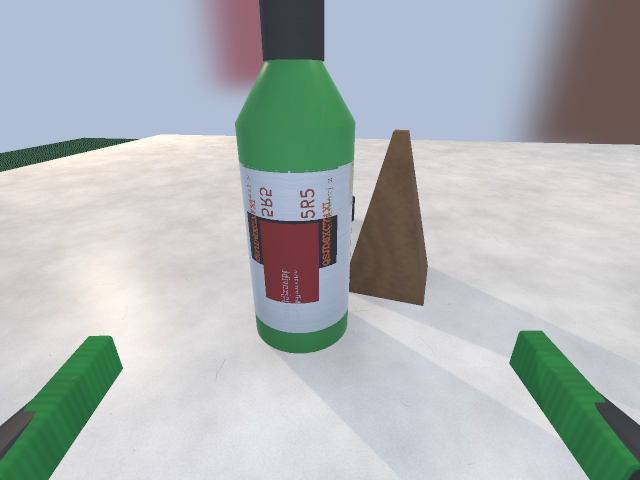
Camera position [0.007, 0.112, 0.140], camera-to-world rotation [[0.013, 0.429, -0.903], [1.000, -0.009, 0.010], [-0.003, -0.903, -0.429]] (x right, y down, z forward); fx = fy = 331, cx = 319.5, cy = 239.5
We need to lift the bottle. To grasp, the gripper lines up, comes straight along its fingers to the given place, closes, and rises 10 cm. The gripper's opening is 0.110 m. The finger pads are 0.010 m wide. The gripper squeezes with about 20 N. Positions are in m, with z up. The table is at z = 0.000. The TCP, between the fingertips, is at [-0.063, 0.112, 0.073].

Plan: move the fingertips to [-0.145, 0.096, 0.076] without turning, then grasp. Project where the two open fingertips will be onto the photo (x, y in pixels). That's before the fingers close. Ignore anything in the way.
[173, 226] and [394, 224]

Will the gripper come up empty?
Yes

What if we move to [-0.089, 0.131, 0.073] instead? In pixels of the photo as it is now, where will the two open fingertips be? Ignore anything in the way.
[212, 297] and [527, 293]

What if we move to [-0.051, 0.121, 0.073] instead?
[128, 387] and [572, 380]

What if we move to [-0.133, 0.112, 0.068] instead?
[200, 251] and [431, 249]

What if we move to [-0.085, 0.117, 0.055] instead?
[177, 345] and [480, 341]

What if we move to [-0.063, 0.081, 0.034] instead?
[53, 443] and [389, 437]
